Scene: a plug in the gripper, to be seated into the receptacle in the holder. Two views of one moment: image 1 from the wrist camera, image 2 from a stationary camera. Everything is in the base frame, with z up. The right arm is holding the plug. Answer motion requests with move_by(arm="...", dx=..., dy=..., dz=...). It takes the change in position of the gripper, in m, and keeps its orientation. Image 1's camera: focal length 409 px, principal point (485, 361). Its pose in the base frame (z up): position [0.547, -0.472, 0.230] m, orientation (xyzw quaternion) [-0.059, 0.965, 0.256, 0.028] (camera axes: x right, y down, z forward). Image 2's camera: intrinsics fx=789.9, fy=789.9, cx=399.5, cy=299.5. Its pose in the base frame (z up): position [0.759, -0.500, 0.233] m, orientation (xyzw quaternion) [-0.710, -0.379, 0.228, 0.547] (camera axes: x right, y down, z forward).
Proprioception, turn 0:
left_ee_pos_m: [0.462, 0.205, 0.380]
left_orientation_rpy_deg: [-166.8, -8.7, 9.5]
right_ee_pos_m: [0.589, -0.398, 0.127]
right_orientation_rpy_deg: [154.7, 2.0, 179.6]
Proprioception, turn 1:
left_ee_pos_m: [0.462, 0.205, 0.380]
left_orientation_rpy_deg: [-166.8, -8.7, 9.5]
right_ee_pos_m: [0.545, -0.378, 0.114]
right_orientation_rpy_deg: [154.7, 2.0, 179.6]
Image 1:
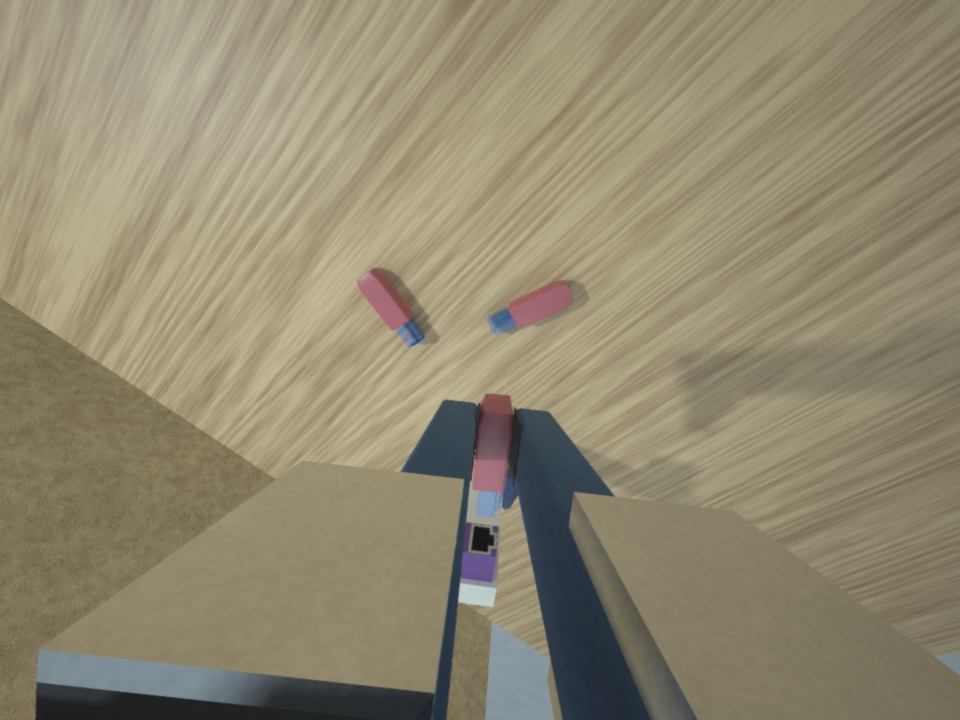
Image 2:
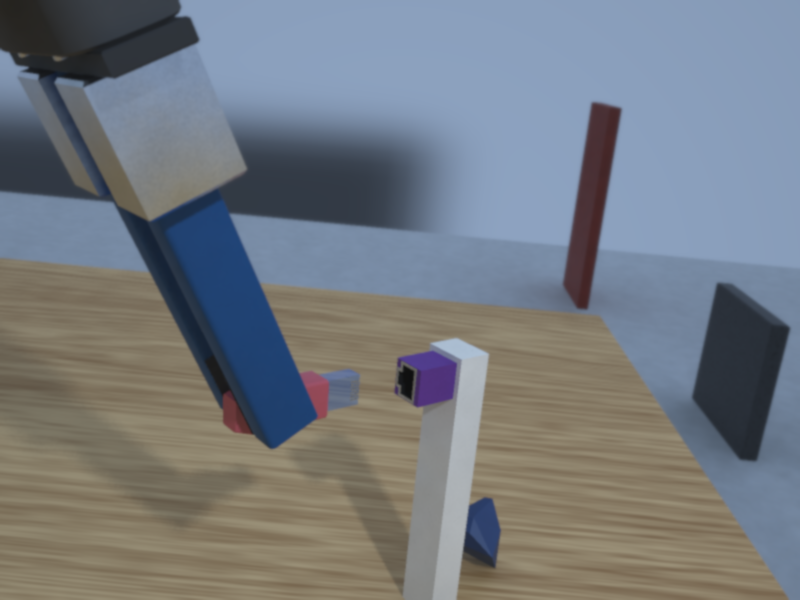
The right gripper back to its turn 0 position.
move_by(arm="right", dx=0.044, dy=-0.020, dz=0.013)
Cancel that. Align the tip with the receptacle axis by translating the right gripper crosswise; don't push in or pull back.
move_by(arm="right", dx=0.000, dy=0.000, dz=-0.003)
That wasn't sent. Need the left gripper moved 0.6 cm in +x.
move_by(arm="left", dx=0.006, dy=0.000, dz=0.000)
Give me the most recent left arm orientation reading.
[-166.8, -8.7, 9.5]
